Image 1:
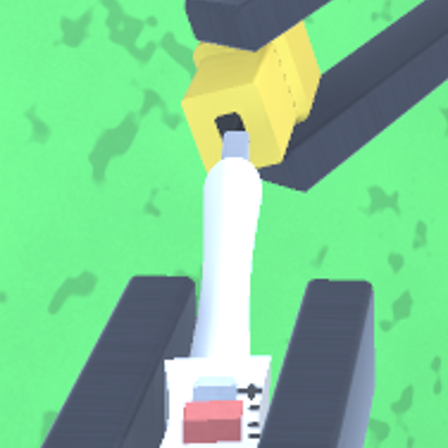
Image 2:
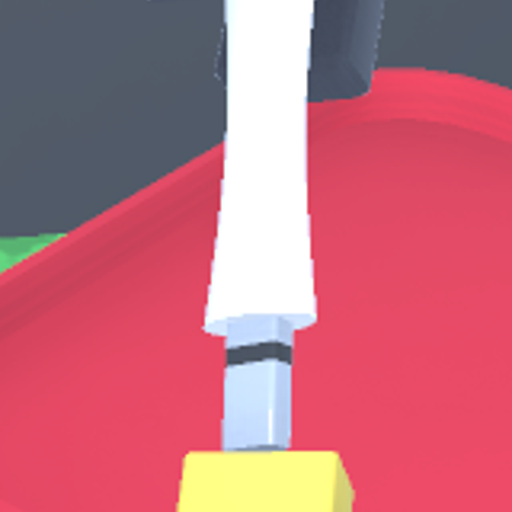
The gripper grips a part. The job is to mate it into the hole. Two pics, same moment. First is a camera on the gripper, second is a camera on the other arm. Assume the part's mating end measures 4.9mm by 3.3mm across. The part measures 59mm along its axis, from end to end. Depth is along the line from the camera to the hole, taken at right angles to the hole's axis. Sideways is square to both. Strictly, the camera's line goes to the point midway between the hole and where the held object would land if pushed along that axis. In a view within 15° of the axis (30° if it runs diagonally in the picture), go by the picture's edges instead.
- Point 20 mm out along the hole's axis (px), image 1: (195, 222)
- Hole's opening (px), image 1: (232, 131)
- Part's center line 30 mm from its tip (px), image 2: (266, 101)
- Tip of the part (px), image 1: (236, 146)
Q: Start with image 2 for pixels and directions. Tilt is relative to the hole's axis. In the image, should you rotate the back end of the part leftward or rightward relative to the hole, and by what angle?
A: Rightward, 5°
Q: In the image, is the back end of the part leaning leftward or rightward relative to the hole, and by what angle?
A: Leftward, 5°
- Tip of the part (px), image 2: (256, 450)
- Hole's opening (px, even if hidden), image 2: (271, 474)
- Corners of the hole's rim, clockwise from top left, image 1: (213, 117), (238, 111), (251, 145), (225, 151)
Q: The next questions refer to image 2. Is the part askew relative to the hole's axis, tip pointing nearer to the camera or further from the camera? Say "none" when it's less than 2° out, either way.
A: Further
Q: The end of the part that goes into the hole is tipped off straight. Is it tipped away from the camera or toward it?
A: away
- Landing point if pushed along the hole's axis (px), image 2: (253, 472)
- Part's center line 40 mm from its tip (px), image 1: (219, 362)
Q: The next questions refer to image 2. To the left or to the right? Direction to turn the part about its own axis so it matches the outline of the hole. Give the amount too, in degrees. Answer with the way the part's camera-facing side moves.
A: Right, 20°
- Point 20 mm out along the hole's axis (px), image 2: (296, 245)
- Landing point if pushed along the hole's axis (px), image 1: (239, 139)
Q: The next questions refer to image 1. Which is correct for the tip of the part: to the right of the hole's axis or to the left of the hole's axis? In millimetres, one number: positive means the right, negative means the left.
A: 1.2
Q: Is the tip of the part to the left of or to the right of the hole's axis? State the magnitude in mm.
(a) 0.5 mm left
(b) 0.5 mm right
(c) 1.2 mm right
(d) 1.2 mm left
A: c
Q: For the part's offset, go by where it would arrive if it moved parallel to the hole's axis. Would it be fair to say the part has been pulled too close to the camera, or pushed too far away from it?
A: pushed
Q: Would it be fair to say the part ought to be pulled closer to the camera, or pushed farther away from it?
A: pulled
